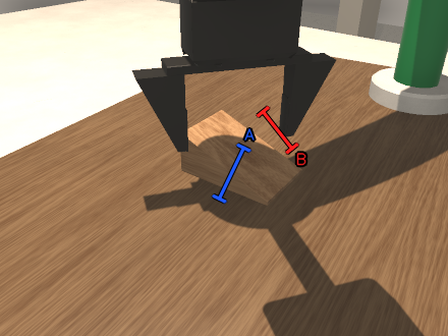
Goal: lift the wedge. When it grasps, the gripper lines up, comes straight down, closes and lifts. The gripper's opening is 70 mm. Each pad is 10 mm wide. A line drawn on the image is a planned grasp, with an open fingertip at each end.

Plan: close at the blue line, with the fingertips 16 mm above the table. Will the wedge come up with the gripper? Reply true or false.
false
